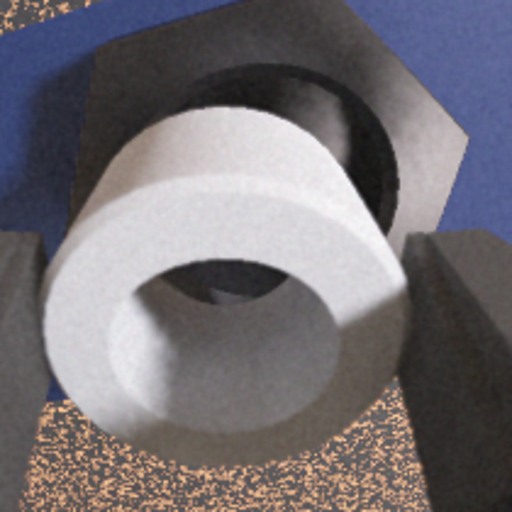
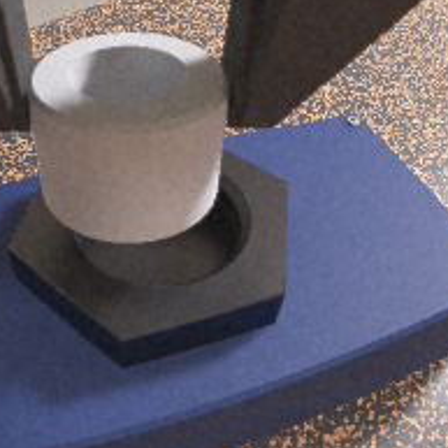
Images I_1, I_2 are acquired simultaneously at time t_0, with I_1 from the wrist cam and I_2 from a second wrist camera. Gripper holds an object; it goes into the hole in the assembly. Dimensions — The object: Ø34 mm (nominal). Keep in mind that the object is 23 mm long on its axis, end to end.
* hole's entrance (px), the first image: [264, 200]
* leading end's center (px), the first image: [224, 238]
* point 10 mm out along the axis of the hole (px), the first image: [268, 232]
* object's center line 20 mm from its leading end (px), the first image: [224, 333]
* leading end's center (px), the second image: [129, 178]
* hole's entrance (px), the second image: [157, 211]
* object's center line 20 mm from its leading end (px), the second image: [128, 89]
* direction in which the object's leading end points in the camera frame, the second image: [0.03, 0.72, 0.69]
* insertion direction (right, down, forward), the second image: [0.04, 0.72, 0.70]
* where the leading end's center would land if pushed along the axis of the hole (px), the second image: [130, 215]
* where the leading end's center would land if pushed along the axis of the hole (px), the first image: [225, 206]

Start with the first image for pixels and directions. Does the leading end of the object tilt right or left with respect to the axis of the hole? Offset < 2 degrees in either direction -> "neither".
neither

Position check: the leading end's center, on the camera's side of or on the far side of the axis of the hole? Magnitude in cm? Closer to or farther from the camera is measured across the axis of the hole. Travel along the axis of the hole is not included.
far side, 0.06 cm

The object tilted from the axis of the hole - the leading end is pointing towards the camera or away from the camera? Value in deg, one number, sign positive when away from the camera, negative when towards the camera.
1
